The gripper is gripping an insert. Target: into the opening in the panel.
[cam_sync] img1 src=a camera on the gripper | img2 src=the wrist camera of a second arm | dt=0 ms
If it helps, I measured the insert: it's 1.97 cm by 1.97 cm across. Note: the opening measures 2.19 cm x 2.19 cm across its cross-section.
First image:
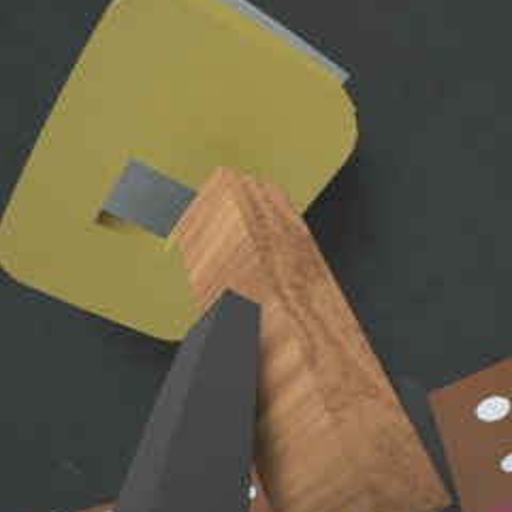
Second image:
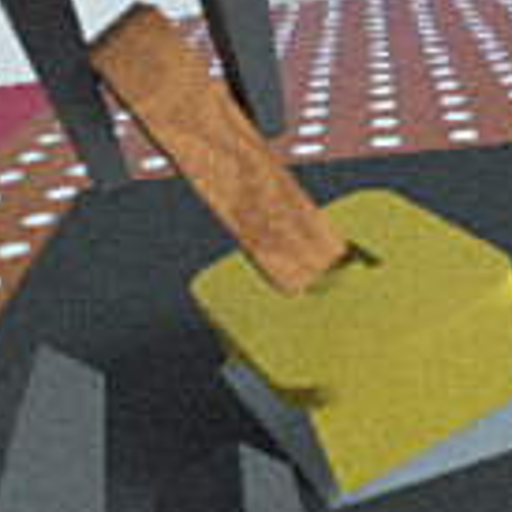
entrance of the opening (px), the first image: (148, 209)
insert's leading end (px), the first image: (230, 208)
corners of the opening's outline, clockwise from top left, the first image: (131, 157), (206, 196), (165, 254), (93, 222)
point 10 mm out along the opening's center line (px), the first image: (146, 231)
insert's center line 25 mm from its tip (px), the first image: (264, 290)
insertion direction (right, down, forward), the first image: [-0.19, -0.60, 0.78]
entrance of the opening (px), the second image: (334, 268)
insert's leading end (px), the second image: (303, 263)
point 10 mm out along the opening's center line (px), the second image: (322, 237)
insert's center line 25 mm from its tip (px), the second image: (248, 193)
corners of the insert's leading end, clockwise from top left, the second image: (262, 277), (317, 228), (347, 248), (289, 300)
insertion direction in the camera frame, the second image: [0.38, 0.86, 0.35]
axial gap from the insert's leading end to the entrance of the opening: 15 mm
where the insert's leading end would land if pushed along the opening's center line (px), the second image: (321, 310)
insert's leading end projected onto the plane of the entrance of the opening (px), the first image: (227, 176)
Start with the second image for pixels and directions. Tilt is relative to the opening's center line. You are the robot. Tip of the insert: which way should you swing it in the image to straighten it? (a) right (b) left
b
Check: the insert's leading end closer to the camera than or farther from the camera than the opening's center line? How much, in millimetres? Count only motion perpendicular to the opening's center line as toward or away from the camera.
21 mm closer
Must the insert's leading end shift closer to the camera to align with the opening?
no
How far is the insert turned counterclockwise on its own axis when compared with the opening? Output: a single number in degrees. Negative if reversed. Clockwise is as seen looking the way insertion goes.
0
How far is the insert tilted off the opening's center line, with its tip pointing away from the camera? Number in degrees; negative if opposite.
+3
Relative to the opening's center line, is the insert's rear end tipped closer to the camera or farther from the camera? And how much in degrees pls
3 degrees closer
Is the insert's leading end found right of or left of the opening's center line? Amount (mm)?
7 mm left
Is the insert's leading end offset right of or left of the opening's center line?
left
